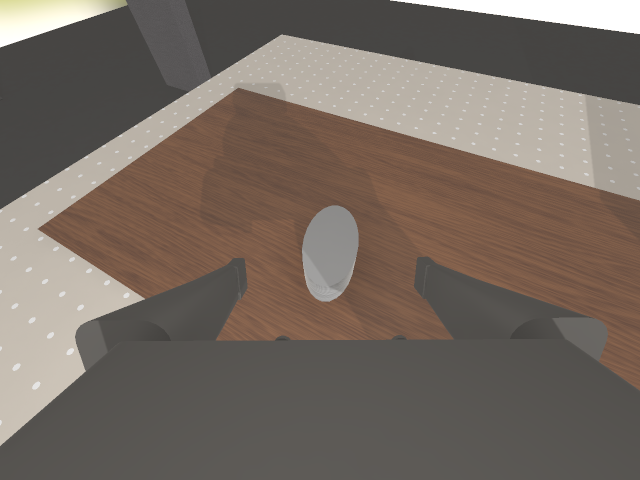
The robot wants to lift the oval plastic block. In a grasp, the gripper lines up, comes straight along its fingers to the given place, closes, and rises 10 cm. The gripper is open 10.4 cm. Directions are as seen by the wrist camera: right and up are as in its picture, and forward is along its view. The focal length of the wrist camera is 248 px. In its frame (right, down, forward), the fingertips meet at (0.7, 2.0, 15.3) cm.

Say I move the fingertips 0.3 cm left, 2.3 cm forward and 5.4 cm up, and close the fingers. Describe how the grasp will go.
The fingers miss it, and close on air.

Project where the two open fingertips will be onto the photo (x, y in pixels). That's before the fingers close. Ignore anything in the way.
(251, 193) and (398, 192)

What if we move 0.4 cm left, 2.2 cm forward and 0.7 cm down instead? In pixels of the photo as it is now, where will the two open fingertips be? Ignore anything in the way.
(250, 278) and (397, 277)

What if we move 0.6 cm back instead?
(243, 275) and (419, 273)
